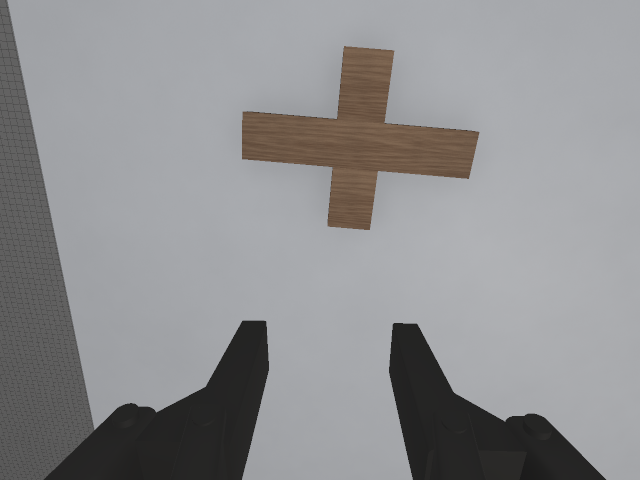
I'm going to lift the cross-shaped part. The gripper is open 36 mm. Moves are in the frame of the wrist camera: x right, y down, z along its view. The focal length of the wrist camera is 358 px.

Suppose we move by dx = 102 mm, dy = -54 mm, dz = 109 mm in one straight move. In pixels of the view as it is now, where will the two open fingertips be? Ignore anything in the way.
(465, 202) and (526, 202)

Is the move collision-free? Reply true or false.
true
